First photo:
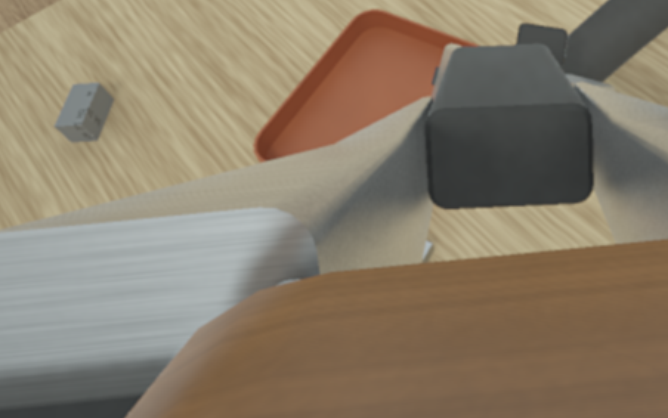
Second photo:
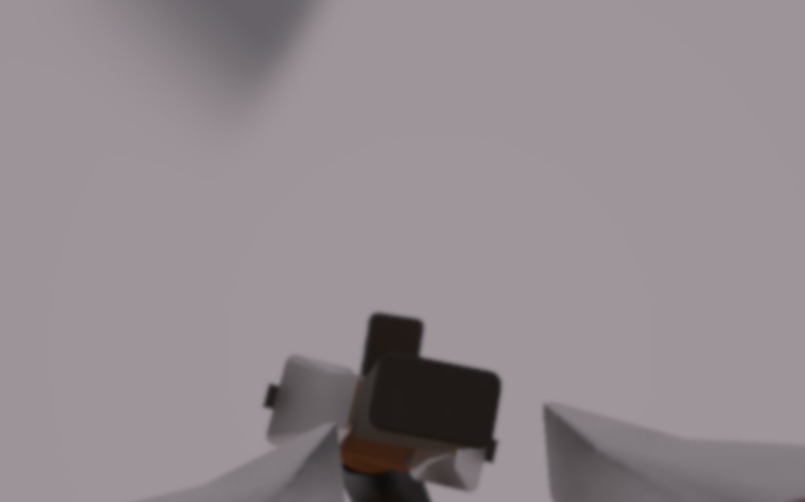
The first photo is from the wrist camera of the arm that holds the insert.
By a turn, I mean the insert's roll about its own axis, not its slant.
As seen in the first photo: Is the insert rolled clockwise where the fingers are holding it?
yes
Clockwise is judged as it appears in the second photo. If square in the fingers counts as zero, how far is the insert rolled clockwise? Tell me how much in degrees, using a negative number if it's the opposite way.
-3
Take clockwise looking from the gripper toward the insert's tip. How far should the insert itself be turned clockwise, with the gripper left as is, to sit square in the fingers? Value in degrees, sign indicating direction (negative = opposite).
-3
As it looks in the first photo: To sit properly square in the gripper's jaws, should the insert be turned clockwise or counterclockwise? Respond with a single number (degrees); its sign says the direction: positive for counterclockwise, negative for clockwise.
3
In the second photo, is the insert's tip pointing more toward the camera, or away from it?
toward
